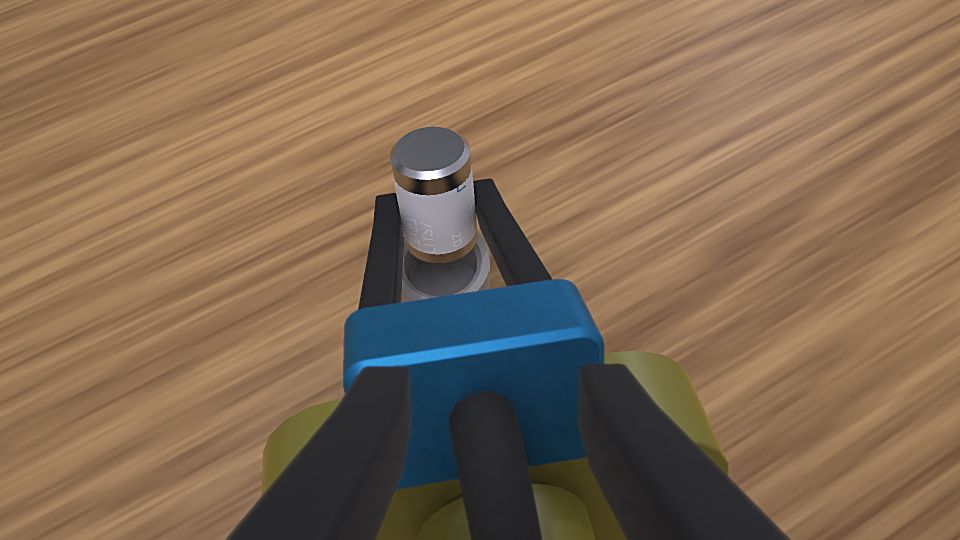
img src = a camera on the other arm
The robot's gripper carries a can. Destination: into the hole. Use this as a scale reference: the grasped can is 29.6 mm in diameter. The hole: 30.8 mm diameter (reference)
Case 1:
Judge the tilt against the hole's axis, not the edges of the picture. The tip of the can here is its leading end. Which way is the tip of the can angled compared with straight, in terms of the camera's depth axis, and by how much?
Toward the camera, 16.0°
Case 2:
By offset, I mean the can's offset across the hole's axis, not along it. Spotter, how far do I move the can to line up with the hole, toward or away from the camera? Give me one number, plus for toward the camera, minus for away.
+4.1 mm
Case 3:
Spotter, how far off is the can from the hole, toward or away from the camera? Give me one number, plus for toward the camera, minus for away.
-4.1 mm
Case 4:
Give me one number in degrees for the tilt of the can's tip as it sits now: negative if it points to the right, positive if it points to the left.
-1.5°
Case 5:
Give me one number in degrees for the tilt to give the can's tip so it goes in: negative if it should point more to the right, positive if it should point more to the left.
+1.5°
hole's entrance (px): [440, 261]
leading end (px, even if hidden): [441, 239]
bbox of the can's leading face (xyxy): [411, 218, 472, 262]
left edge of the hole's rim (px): [403, 264]
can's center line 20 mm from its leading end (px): [437, 204]
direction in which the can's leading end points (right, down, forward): [0.06, 0.67, 0.74]
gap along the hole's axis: 10.7 mm
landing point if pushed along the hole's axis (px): [443, 252]
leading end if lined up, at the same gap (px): [439, 249]
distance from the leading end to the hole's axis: 4.4 mm
